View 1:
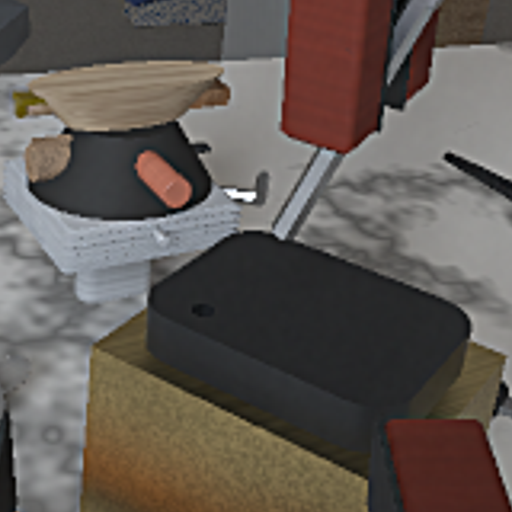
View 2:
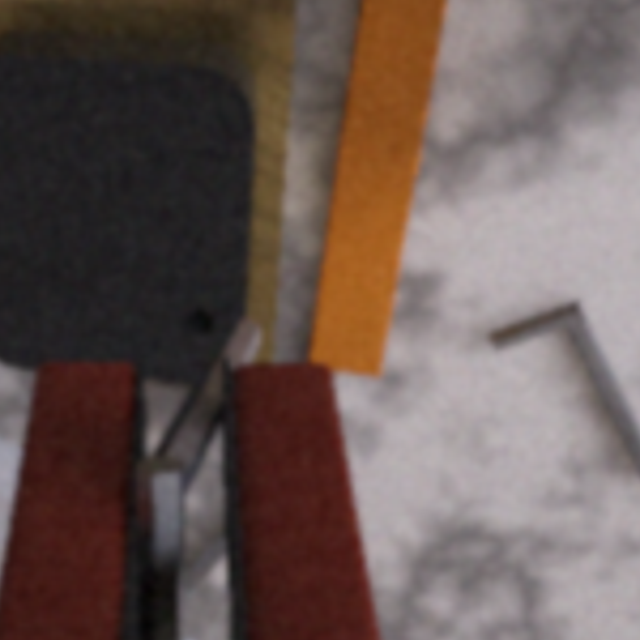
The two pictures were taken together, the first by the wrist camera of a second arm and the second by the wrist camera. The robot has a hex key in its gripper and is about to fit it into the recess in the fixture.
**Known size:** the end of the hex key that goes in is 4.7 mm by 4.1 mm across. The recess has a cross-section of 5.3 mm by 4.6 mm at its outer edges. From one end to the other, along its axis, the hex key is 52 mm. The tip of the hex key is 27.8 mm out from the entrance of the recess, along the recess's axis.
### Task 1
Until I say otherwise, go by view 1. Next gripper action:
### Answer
Tilt the hex key's rear end 20° left and 3° away from the camera, pivoting on its tip. Twist it 4° clockwise, as seen from its rear end. Move the hex key 12.6 mm left and 15.9 mm away from the camera. Then guide it straight in.
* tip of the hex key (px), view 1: (281, 234)
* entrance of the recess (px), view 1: (203, 310)
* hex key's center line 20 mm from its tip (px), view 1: (335, 144)
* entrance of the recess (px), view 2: (199, 321)
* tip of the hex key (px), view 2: (244, 333)
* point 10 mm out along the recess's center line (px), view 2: (193, 359)
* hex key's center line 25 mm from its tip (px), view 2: (210, 397)
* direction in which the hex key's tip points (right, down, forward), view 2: [0.20, -0.09, 0.97]
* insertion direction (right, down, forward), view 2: [0.11, -0.42, 0.90]
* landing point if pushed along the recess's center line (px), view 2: (255, 225)
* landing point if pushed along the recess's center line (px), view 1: (262, 365)

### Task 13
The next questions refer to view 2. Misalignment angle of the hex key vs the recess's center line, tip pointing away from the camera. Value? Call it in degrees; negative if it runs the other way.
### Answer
18

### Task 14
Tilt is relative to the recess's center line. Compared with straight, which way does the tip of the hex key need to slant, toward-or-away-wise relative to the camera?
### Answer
Toward the camera
